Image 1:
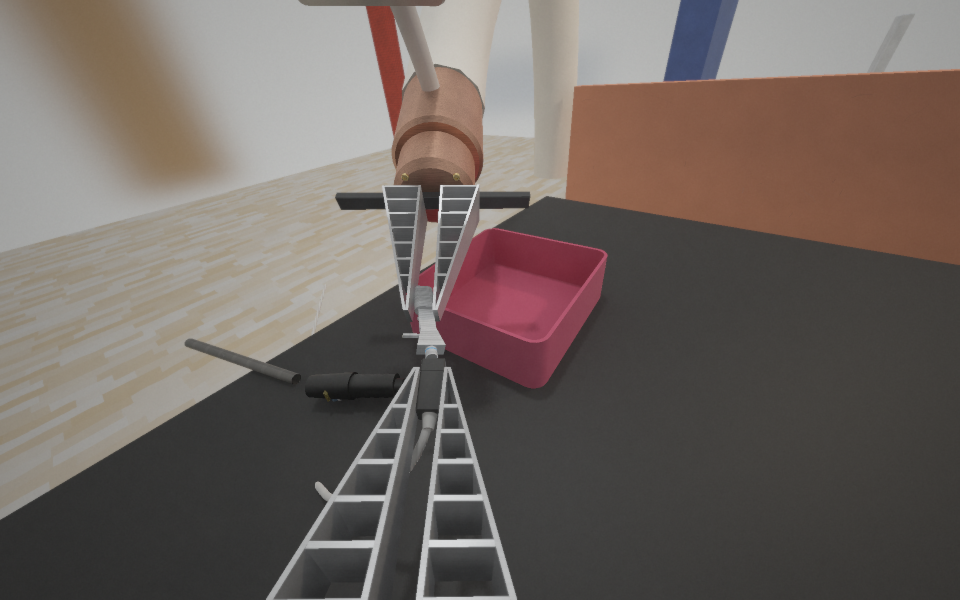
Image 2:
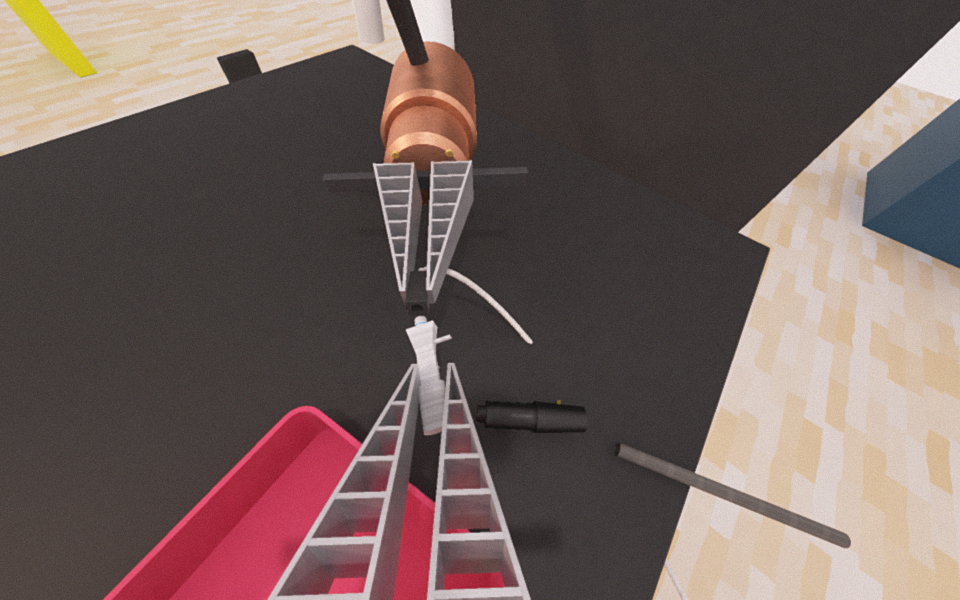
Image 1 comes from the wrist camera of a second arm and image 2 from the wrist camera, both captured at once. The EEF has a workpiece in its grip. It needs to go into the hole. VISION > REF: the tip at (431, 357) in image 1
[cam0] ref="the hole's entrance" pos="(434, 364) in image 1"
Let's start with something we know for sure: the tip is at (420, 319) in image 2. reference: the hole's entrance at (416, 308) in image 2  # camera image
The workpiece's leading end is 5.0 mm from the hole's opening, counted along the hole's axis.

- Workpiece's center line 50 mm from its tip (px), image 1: (423, 295)
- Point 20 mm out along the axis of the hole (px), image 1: (437, 329)
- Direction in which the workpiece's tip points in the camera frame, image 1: [0.22, 0.62, -0.76]
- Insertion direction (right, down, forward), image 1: [0.01, 0.75, -0.66]
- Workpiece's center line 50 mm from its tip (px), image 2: (436, 418)
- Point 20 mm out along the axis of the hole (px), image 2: (412, 339)
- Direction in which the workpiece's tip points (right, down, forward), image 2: [-0.24, -0.79, 0.57]
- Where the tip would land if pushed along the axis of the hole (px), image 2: (421, 312)
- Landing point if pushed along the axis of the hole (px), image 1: (430, 367)

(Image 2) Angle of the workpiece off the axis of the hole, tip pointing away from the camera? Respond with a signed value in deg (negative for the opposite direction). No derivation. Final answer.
-6

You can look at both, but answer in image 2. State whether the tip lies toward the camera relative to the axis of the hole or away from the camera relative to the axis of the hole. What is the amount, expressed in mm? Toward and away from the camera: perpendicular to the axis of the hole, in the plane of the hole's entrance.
Away, 2.2 mm

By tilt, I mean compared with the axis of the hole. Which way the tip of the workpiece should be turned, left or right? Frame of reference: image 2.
It should be turned to the right.

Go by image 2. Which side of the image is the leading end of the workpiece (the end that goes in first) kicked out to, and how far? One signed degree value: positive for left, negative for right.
14°

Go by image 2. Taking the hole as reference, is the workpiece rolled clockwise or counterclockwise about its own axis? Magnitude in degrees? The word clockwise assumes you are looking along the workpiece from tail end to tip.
Hard to tell from this view: probably between 7 deg counterclockwise and 37 deg counterclockwise. A closer look or another angle would help.
